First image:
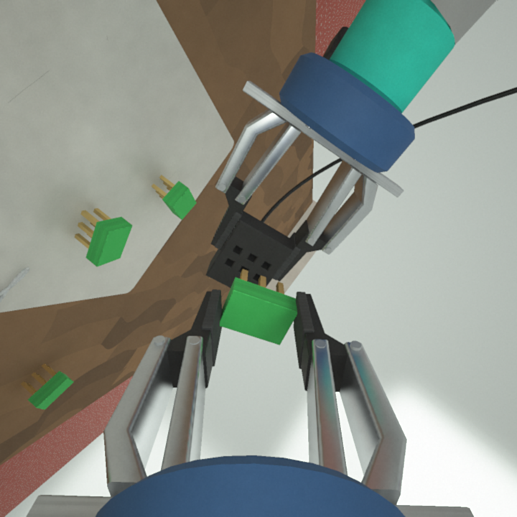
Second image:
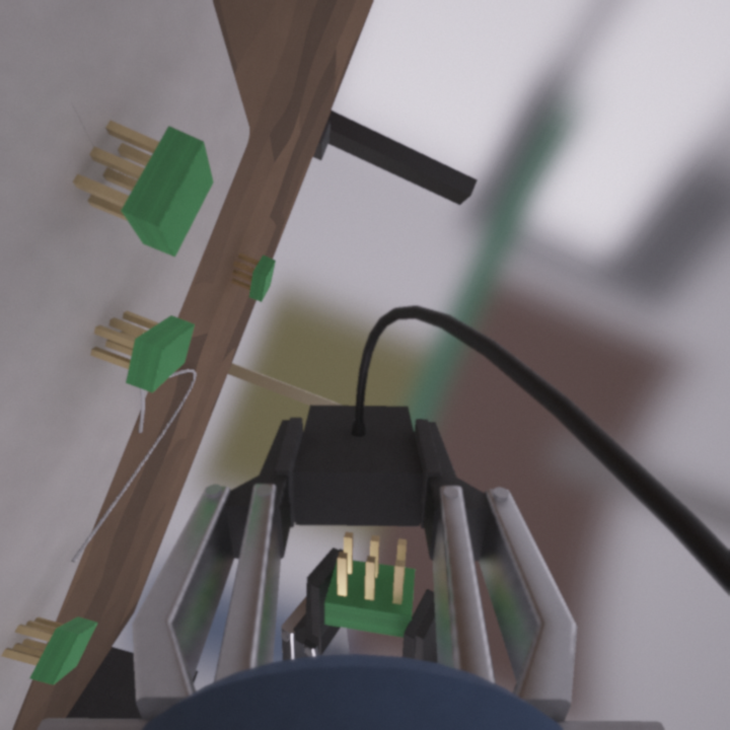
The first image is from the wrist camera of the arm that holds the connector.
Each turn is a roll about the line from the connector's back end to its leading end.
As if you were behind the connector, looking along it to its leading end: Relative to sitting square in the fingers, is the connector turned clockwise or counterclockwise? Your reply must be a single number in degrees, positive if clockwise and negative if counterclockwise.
21

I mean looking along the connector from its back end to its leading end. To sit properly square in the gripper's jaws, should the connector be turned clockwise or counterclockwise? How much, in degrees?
Counterclockwise, 21 degrees
